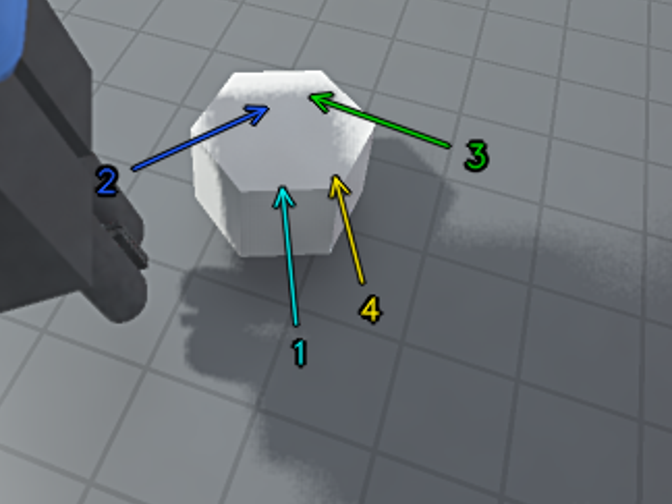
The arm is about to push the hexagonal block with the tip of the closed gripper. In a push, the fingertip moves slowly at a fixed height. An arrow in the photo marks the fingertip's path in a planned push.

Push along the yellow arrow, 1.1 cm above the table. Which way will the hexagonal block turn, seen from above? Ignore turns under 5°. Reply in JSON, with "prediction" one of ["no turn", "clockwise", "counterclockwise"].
{"prediction": "counterclockwise"}
